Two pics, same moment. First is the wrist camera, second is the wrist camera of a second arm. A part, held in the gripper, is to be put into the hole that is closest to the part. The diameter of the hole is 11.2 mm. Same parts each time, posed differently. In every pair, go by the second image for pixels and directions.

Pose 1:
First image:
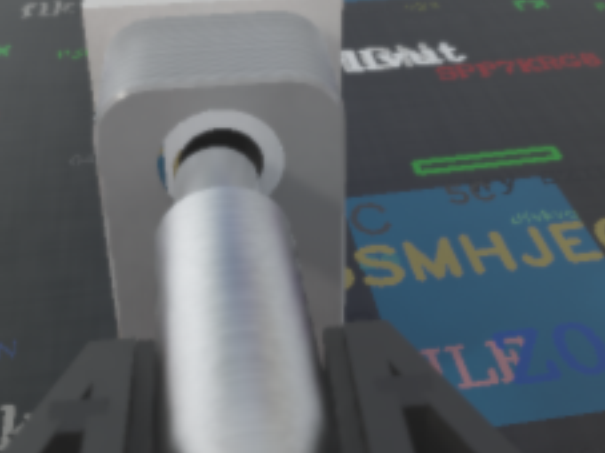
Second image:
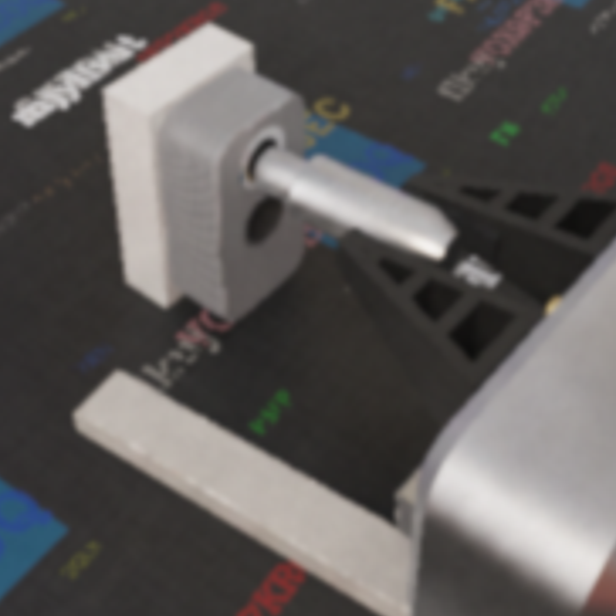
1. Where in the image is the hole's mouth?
[262, 157]

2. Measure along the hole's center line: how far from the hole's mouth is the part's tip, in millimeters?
1.0 mm

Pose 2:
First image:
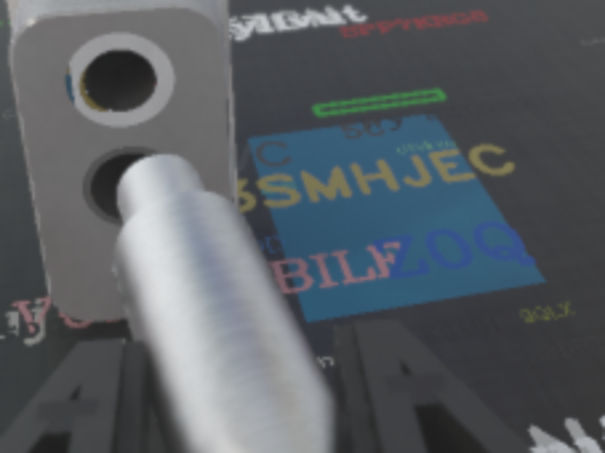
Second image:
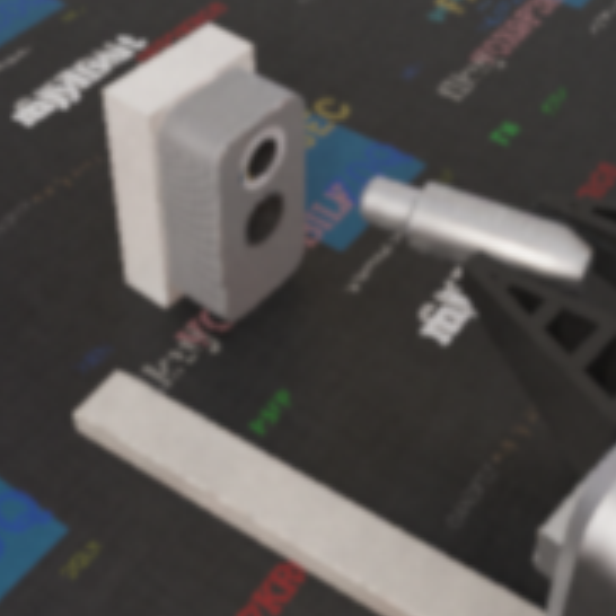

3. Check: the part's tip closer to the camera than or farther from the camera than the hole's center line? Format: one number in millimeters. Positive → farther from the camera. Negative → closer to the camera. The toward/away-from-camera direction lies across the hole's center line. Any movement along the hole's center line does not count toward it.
2.9

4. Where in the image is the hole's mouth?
[262, 157]

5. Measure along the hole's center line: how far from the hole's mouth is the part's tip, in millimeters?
27.9 mm

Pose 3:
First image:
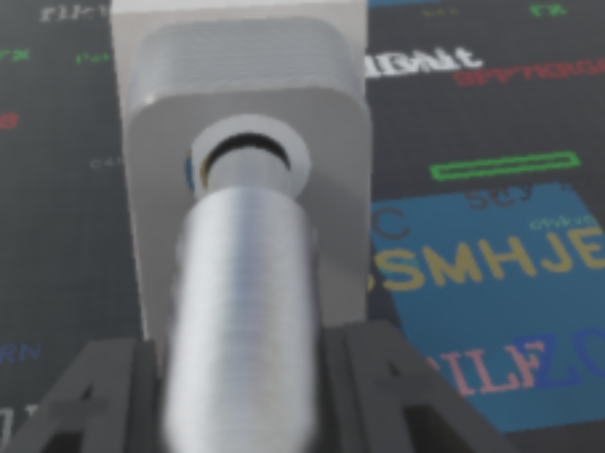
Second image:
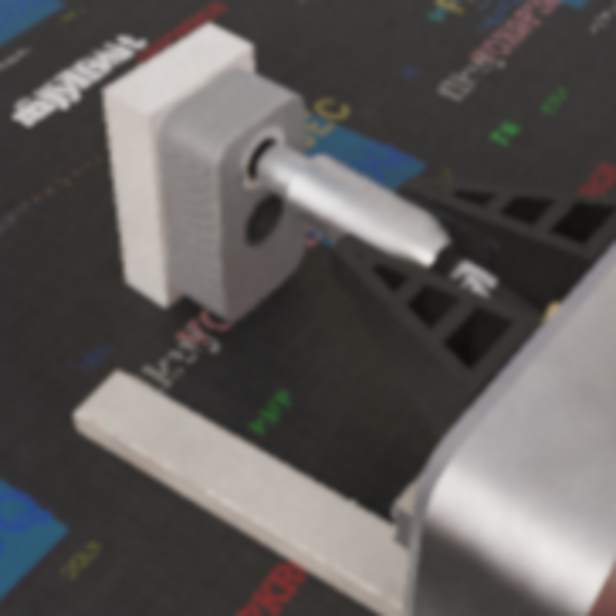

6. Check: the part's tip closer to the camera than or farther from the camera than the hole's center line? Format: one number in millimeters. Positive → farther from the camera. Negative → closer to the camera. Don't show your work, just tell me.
0.2

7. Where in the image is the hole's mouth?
[262, 157]

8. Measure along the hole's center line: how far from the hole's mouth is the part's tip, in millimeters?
1.7 mm

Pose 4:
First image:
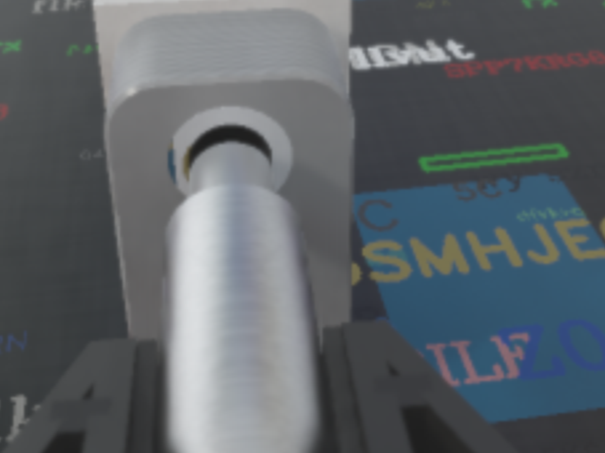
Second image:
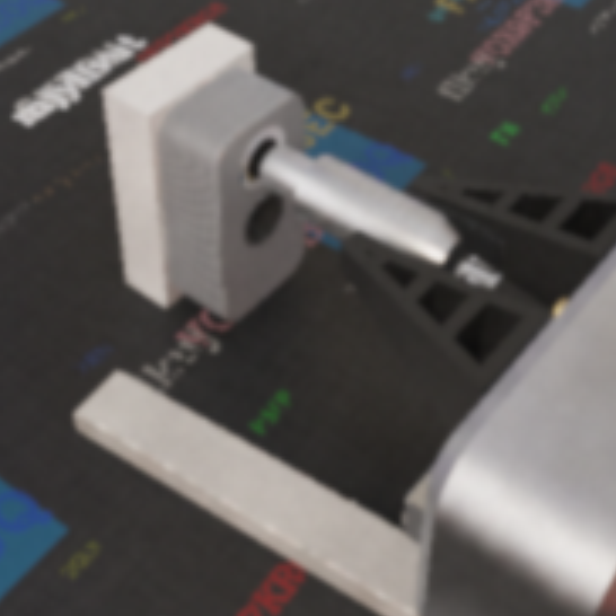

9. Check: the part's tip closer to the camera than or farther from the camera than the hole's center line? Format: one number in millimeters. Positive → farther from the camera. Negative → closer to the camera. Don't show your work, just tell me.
0.0

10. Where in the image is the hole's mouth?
[262, 157]

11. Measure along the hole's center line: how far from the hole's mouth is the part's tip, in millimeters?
2.4 mm

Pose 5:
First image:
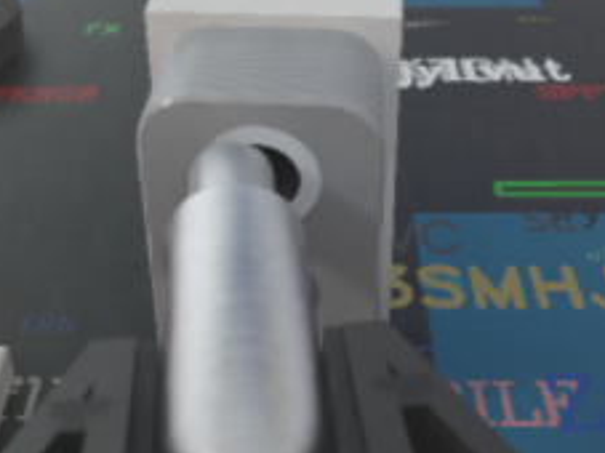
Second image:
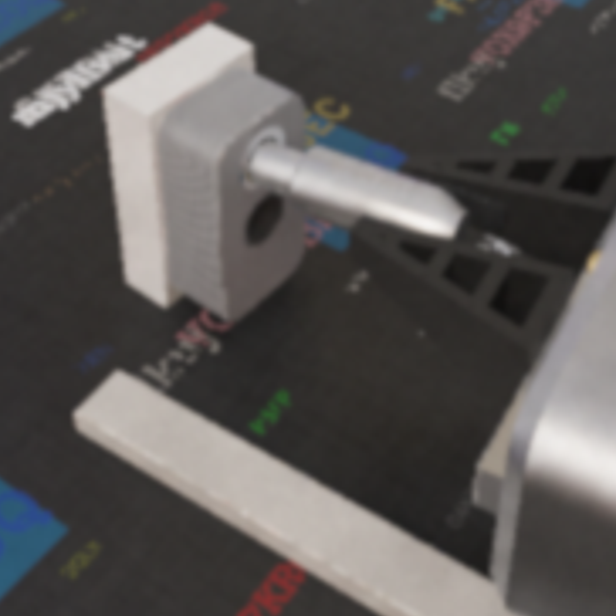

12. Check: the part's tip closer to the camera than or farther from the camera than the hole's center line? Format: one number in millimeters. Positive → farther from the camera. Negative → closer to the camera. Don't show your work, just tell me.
-3.9

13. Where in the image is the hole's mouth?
[262, 157]

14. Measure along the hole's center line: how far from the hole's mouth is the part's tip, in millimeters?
1.3 mm
